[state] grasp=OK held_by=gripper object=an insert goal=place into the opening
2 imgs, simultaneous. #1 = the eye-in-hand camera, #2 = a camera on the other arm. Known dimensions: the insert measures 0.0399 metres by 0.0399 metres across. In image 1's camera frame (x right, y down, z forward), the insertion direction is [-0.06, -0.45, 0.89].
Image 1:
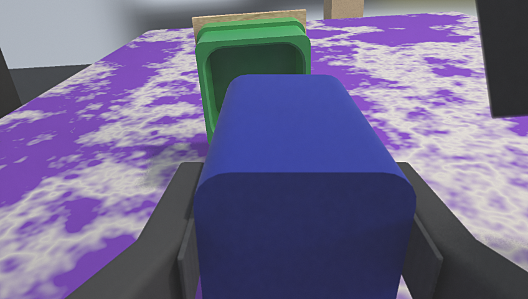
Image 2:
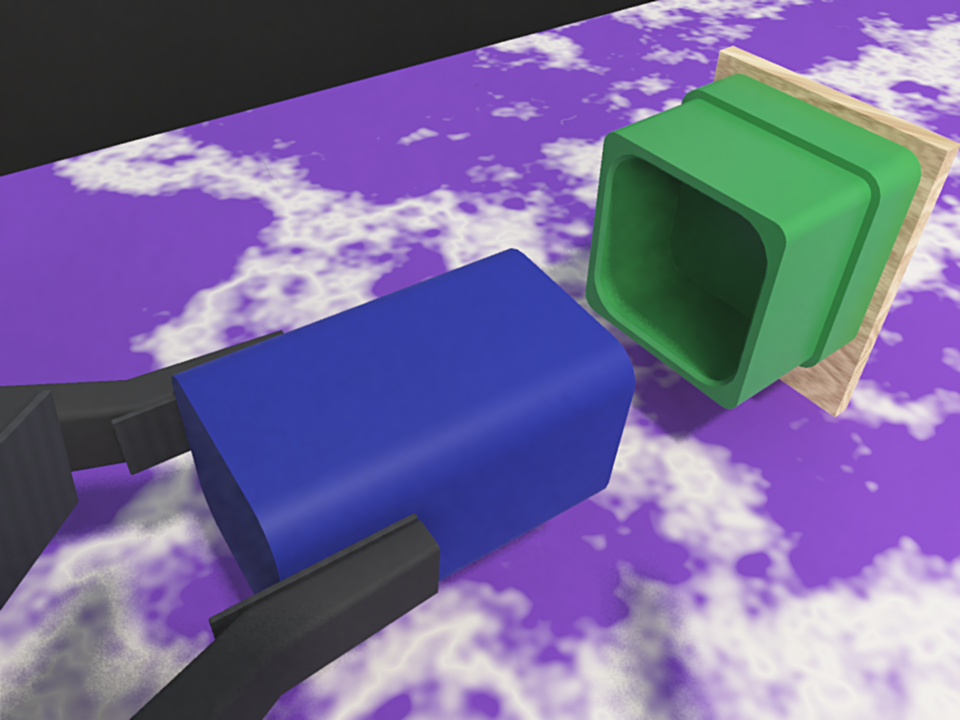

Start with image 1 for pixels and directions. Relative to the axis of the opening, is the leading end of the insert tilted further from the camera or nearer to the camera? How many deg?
Further, 1 degree
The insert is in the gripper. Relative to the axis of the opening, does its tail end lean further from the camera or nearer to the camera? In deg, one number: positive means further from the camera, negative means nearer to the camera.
-1
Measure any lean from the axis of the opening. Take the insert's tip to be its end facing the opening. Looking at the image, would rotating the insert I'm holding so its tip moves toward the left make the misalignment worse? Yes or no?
No
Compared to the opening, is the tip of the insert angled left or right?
Right.
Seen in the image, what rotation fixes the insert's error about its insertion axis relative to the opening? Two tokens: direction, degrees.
anticlockwise 3
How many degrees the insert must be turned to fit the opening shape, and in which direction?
3° counterclockwise
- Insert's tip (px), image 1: (284, 130)
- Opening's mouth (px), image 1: (256, 94)
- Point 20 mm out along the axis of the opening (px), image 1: (258, 110)
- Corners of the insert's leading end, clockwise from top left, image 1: (225, 74), (346, 74), (336, 179), (230, 179)
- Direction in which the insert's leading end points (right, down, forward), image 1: [0.00, -0.44, 0.90]
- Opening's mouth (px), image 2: (670, 273)
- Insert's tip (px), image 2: (553, 371)
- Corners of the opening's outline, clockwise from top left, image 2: (613, 146), (772, 237), (725, 396), (593, 299)
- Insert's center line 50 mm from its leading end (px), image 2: (319, 480)
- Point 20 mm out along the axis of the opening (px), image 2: (604, 307)
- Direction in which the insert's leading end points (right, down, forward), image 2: [0.83, -0.36, 0.43]
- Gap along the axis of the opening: 41.4 mm
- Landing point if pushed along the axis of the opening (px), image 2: (698, 291)
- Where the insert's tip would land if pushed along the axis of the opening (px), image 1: (274, 93)
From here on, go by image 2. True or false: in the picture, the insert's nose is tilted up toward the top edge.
False
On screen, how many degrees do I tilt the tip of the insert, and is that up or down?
3°, up
